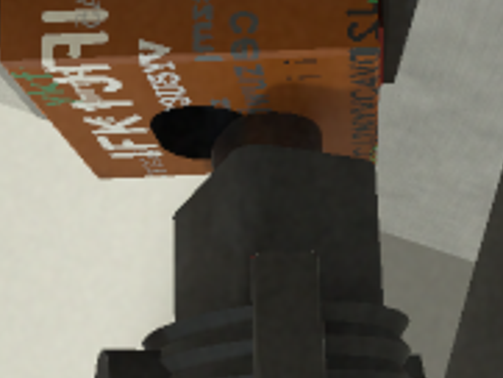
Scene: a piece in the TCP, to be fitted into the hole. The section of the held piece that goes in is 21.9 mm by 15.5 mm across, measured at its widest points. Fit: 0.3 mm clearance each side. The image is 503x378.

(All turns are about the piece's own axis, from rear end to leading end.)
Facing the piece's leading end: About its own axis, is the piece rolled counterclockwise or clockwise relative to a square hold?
Counterclockwise
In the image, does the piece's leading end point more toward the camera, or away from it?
Away
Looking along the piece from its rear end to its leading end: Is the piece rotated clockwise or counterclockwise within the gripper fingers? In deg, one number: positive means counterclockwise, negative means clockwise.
-21
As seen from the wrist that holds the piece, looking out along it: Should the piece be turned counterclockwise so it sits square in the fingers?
Yes
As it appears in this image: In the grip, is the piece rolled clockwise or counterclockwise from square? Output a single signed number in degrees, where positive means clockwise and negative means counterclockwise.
21
